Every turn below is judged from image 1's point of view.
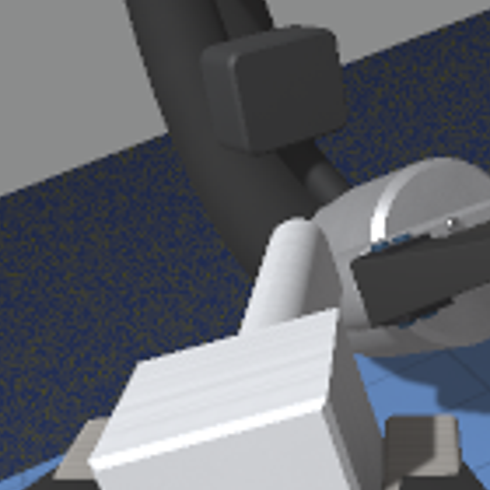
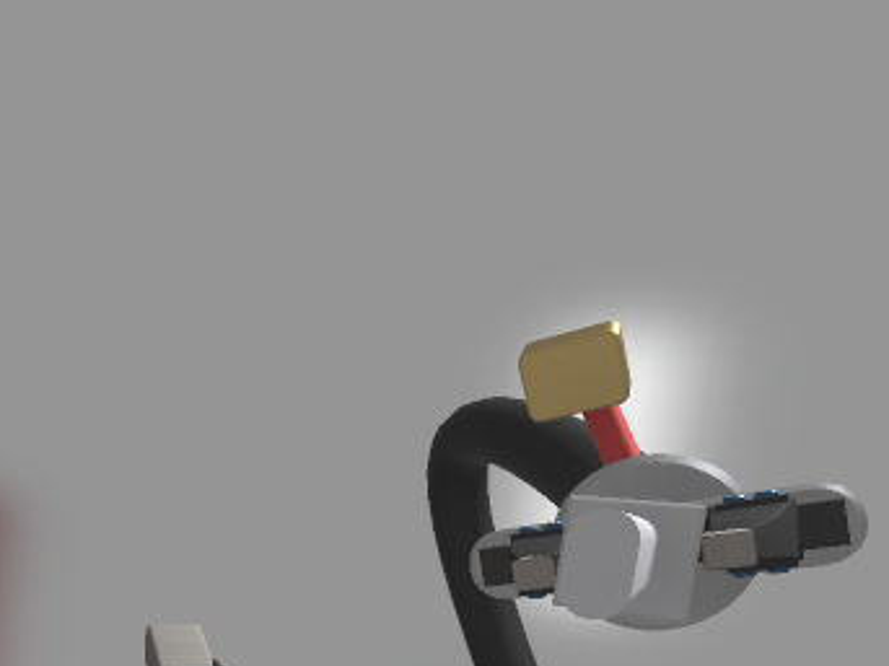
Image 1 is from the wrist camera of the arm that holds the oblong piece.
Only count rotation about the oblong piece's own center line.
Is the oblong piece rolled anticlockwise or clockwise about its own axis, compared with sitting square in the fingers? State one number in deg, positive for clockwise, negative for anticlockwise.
-16
